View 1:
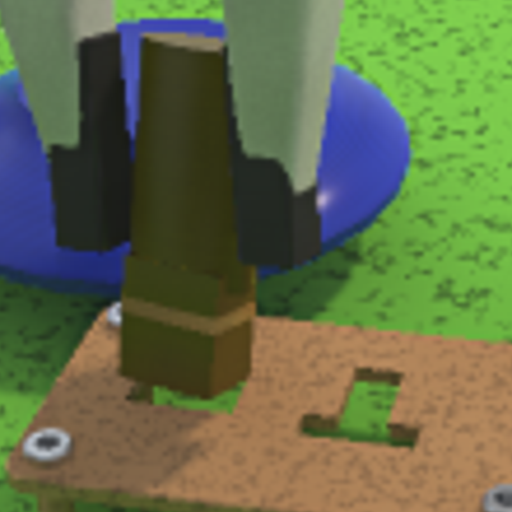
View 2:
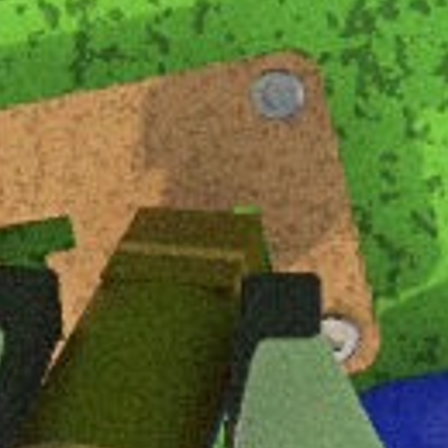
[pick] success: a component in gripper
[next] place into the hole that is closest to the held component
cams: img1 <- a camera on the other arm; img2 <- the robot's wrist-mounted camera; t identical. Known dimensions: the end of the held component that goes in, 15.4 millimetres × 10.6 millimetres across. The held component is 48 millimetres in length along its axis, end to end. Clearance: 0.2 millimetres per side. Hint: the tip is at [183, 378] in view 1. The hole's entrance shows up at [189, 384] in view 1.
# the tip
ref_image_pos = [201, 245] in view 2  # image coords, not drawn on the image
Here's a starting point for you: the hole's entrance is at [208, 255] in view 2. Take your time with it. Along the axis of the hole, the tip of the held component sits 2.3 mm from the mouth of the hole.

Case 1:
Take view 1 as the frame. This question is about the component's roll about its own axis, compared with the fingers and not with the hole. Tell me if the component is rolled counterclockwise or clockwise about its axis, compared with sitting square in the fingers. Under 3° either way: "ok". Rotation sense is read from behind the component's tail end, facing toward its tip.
ok
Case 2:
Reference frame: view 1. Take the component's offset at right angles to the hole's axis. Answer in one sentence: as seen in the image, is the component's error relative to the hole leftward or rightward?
Its error is leftward.
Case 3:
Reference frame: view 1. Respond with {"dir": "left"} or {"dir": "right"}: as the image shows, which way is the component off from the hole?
{"dir": "left"}
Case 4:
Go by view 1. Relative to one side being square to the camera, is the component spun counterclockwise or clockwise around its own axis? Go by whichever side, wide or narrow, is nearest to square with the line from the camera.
Clockwise
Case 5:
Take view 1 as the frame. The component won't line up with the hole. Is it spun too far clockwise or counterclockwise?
It's spun 15° too far clockwise.
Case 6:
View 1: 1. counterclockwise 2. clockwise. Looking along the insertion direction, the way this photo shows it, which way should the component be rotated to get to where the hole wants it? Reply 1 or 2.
1
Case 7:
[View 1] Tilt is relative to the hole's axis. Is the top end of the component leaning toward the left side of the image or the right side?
Right side
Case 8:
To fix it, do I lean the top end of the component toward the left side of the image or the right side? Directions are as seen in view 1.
Left side
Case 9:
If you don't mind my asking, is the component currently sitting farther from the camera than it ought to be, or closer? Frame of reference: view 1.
closer
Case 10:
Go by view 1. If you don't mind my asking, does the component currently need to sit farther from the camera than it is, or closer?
farther
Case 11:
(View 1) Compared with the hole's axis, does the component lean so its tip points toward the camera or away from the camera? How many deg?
Toward, 14°
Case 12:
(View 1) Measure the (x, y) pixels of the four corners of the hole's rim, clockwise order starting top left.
[149, 356], [253, 368], [231, 413], [124, 400]
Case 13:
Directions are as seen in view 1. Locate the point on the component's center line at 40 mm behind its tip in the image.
[202, 103]
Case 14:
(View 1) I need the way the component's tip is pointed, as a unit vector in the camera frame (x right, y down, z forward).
[-0.10, 0.97, 0.24]
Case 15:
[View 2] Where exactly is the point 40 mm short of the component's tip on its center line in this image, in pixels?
[116, 434]
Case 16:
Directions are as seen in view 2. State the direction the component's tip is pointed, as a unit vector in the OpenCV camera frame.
[0.13, -0.25, 0.96]
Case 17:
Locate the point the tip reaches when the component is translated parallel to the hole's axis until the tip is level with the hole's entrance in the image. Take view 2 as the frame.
[205, 241]
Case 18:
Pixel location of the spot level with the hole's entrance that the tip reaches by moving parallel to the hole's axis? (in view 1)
[185, 391]
